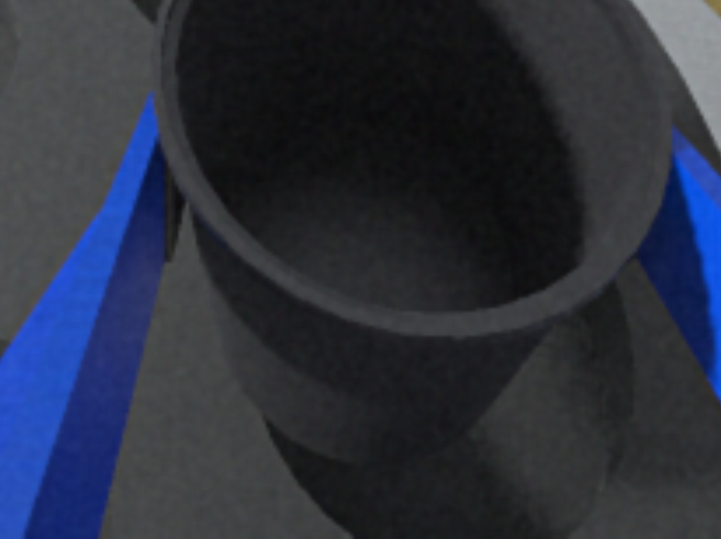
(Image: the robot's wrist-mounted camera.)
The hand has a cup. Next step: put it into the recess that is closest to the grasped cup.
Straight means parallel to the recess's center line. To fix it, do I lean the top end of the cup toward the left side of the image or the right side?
Left side
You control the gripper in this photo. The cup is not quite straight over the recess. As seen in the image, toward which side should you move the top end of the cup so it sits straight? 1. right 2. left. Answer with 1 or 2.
2
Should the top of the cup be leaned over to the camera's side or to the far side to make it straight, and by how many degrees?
To the camera's side, 2 degrees.
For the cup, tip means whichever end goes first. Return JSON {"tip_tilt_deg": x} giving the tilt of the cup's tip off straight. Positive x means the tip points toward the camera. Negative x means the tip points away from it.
{"tip_tilt_deg": 2}
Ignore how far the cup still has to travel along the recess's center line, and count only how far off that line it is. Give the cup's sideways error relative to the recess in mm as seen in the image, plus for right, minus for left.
-10.6 mm
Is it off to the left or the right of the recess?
left
